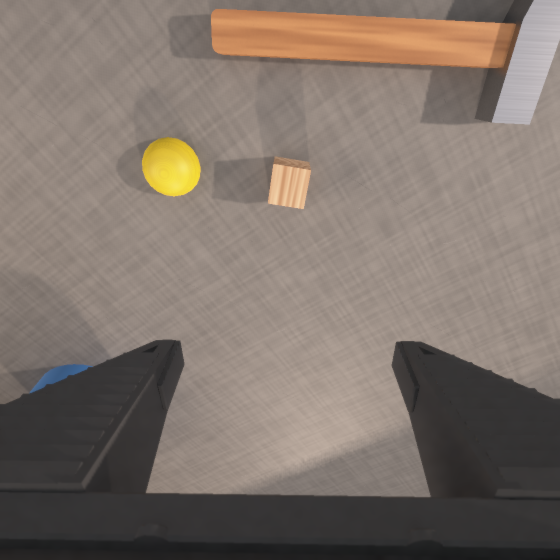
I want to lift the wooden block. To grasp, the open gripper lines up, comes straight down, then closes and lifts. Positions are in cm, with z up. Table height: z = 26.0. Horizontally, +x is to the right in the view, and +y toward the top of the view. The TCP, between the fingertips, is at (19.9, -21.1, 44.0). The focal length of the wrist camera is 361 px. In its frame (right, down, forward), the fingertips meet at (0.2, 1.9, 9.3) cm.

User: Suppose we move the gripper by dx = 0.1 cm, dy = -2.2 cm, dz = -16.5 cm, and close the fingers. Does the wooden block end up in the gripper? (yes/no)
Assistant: no

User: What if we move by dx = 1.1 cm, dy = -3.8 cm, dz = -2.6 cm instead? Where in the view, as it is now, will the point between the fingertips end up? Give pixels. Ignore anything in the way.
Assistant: (315, 385)

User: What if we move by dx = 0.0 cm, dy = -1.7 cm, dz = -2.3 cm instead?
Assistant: (287, 346)
